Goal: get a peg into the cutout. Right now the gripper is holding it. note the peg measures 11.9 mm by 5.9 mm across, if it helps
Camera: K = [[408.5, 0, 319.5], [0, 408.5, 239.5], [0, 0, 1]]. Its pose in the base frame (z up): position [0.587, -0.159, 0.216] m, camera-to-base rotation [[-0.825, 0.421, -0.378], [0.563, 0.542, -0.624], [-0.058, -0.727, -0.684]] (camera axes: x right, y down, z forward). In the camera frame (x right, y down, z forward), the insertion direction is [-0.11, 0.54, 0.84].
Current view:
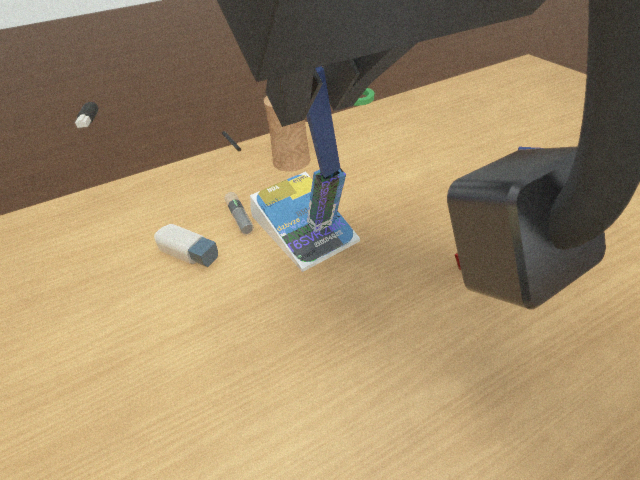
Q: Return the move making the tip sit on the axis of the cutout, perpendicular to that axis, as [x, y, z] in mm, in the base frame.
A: [0.0, -0.1, 0.0]
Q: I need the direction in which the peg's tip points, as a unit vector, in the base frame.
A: [-0.28, -0.26, -0.92]
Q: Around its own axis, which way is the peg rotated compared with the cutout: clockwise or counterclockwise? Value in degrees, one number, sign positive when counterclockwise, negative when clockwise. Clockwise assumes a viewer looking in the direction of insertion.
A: -3
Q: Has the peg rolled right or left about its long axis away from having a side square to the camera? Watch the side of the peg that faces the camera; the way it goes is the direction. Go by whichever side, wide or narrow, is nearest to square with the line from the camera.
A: right
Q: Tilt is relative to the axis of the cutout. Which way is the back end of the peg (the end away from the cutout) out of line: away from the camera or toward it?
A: Toward it
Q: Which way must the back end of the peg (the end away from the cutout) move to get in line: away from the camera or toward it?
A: Away from the camera
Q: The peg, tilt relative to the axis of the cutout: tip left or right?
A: right
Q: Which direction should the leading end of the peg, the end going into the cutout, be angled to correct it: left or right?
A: left
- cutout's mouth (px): (330, 173)
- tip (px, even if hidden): (330, 170)
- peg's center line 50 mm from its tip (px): (319, 117)
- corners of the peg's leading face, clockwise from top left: (321, 172), (335, 164), (339, 169), (325, 177)
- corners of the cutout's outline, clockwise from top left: (319, 173), (334, 166), (340, 173), (325, 179)
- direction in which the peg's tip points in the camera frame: [0.14, 0.41, 0.90]
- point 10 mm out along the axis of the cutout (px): (332, 162)
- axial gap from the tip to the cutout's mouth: 2.5 mm
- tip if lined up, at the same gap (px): (330, 170)
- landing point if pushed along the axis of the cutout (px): (330, 173)
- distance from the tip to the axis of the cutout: 0.1 mm
